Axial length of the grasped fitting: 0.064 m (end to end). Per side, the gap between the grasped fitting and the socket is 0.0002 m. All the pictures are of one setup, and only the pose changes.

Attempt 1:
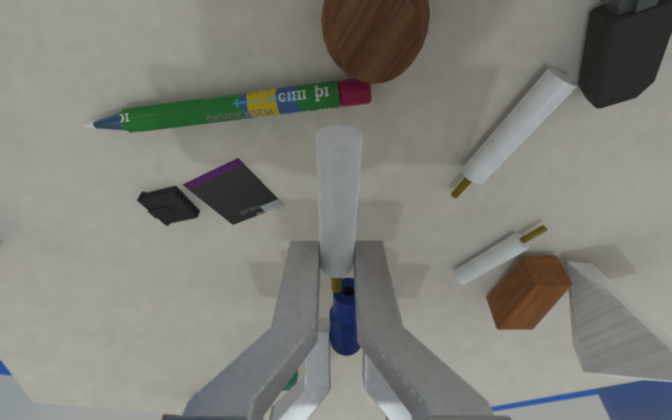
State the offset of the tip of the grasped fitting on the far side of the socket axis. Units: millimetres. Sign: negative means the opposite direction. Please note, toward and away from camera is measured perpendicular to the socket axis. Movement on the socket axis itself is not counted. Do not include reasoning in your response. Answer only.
0.6

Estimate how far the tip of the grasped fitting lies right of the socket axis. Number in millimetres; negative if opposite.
-4.8

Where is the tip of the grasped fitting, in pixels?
(336, 288)

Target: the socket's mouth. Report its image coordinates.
(348, 291)

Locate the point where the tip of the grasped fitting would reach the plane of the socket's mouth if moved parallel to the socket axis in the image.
(336, 289)

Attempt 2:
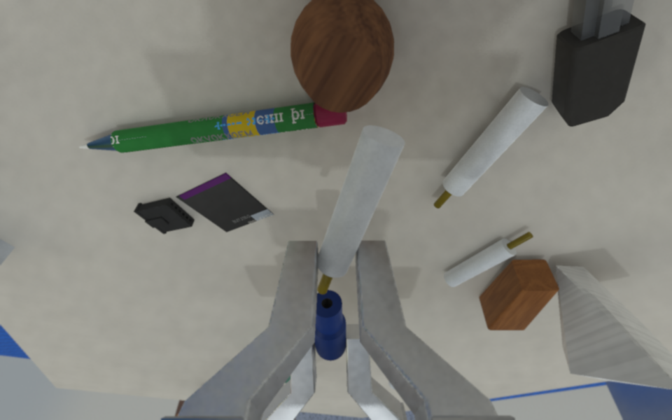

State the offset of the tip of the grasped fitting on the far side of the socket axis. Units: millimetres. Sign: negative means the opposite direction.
-0.2

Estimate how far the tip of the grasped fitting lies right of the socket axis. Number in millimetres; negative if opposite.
-1.4

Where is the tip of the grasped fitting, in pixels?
(322, 290)

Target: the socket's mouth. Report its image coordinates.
(327, 303)

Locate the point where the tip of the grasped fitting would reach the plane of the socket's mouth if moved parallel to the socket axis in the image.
(323, 304)

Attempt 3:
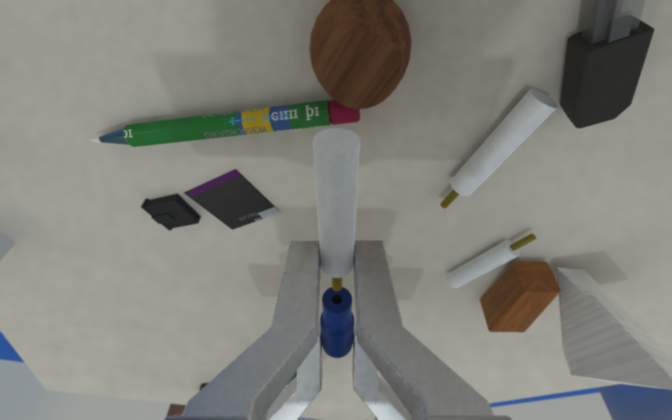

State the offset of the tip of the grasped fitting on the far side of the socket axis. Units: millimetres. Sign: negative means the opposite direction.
0.0

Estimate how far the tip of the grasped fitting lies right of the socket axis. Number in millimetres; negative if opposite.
0.0

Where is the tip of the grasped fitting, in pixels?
(337, 287)

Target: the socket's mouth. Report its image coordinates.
(337, 299)

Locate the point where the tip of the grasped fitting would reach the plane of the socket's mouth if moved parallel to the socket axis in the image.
(337, 299)

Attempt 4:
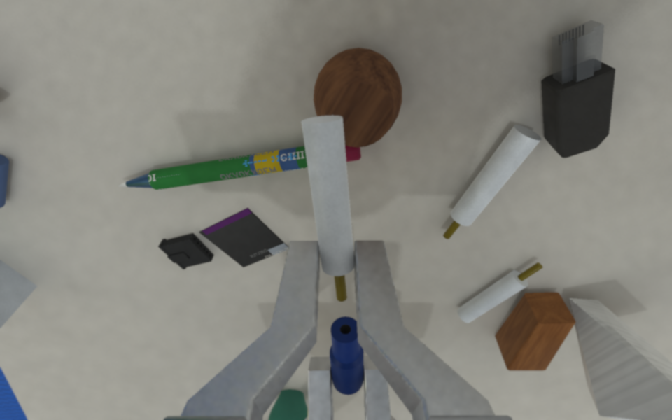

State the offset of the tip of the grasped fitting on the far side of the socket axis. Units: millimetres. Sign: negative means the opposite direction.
-1.2

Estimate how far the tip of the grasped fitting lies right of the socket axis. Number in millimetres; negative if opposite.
-0.8

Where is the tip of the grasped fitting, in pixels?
(341, 298)

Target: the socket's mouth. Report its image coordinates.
(345, 329)

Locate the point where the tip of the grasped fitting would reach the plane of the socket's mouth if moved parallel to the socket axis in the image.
(343, 332)

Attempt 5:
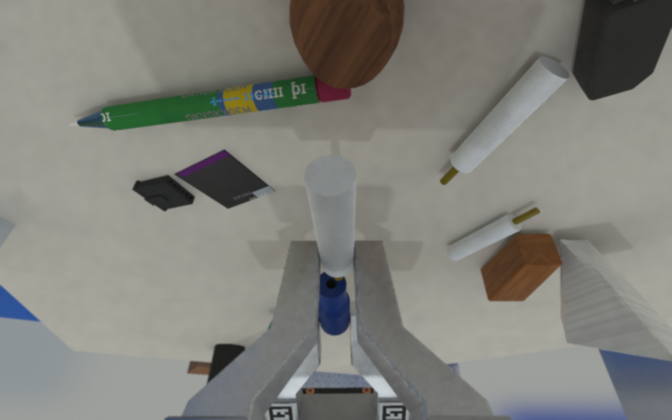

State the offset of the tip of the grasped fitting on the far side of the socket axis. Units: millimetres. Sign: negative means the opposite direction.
1.3

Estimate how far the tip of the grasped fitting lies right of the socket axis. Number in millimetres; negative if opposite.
3.1

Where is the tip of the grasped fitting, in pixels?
(338, 276)

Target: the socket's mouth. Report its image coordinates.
(331, 283)

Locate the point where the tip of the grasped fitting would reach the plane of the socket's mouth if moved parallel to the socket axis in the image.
(338, 280)

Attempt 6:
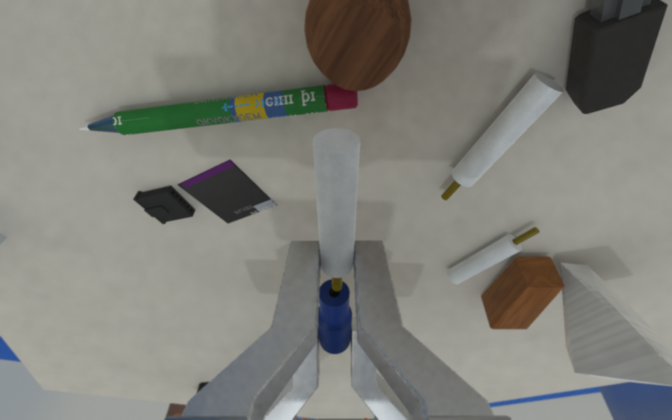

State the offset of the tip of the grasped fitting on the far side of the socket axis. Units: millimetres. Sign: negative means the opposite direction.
0.6

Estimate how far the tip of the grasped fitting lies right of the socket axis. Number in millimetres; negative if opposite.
1.1

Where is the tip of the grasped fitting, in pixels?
(337, 287)

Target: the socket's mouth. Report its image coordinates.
(334, 292)

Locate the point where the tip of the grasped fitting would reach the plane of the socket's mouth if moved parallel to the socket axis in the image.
(337, 290)

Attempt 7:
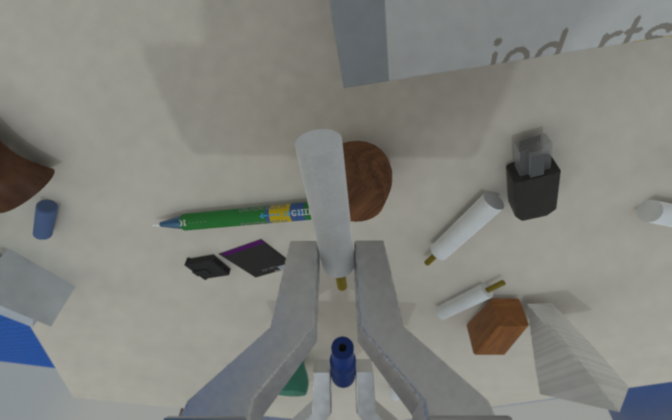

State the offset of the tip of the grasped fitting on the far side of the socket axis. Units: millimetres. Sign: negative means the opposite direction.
-3.1

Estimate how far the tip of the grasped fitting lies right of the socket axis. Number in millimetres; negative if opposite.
0.5

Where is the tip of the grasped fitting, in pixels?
(342, 286)

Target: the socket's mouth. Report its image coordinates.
(342, 347)

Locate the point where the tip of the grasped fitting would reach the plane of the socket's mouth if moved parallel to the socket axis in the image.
(343, 353)

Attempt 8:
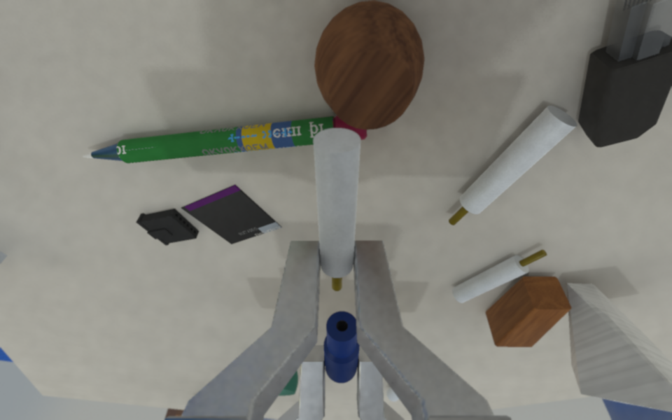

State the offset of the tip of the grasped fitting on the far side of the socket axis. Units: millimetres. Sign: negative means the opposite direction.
10.5

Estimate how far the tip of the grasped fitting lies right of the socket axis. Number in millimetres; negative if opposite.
-2.2

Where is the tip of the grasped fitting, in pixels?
(336, 287)

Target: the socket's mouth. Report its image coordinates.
(342, 325)

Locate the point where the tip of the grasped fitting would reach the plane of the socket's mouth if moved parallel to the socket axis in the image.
(336, 300)
